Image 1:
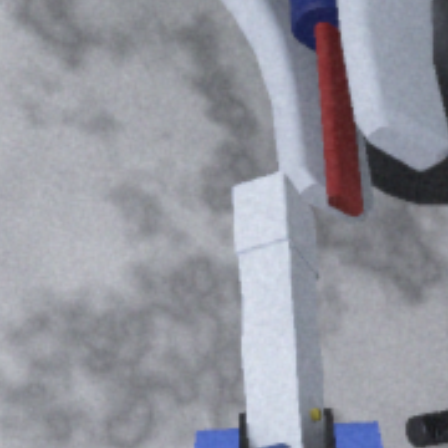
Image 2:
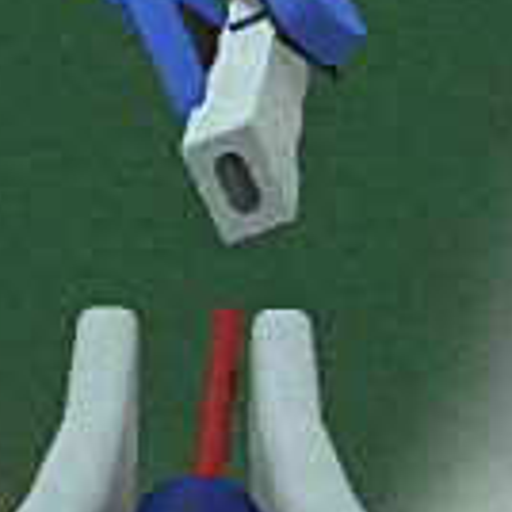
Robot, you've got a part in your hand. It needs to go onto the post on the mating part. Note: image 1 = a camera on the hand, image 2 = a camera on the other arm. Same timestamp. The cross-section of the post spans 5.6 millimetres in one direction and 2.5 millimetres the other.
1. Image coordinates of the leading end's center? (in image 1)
(274, 199)
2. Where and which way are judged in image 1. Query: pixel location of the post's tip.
(345, 206)
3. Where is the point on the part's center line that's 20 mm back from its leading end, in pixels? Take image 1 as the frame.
(282, 340)
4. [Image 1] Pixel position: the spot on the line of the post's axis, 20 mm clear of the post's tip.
(356, 336)
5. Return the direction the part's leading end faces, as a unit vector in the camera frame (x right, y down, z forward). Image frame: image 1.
[-0.03, -0.82, 0.57]
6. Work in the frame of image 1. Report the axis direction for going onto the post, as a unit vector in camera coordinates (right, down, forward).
[-0.01, -0.80, 0.60]
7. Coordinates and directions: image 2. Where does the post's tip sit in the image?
(227, 332)
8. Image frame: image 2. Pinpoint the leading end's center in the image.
(238, 183)
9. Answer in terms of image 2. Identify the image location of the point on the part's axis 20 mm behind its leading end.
(254, 109)
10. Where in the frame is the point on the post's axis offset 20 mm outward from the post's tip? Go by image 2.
(240, 235)
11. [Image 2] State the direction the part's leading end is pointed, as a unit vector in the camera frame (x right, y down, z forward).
[-0.01, 0.40, -0.92]
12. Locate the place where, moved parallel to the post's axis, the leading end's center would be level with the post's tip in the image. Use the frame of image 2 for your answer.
(234, 206)
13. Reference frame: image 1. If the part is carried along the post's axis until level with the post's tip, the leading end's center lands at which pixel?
(272, 169)
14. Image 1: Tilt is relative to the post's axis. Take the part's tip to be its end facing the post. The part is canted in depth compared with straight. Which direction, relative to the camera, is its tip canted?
Toward the camera
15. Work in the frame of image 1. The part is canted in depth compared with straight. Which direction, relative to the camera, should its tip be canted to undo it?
Away from the camera
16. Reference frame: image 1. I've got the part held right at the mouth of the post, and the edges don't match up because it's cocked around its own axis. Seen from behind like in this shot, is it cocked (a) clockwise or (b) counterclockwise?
a
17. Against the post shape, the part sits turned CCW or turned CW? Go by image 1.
CW
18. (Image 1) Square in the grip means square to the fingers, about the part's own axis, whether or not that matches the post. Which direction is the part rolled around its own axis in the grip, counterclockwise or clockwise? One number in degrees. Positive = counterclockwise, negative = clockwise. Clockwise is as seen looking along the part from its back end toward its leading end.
22
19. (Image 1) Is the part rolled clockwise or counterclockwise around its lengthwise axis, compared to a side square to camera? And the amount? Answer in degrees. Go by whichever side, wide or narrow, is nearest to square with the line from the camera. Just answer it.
22 degrees counterclockwise
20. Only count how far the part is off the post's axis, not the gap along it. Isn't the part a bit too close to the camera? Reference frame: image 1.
Yes
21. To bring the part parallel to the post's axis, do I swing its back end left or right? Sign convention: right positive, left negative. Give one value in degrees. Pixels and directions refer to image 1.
-1
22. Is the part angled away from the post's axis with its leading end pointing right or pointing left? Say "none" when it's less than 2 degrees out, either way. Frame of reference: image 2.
none
